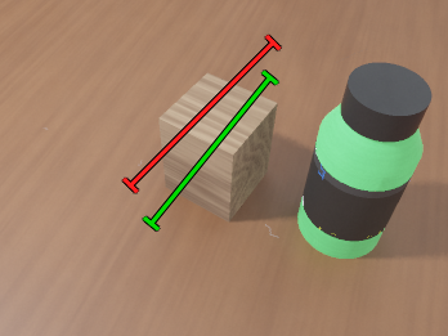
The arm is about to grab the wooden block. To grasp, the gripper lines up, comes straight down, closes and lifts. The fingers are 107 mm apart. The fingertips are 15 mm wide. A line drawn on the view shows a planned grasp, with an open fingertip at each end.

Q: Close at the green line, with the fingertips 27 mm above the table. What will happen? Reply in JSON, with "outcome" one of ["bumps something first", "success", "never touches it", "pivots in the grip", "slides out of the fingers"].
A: {"outcome": "success"}
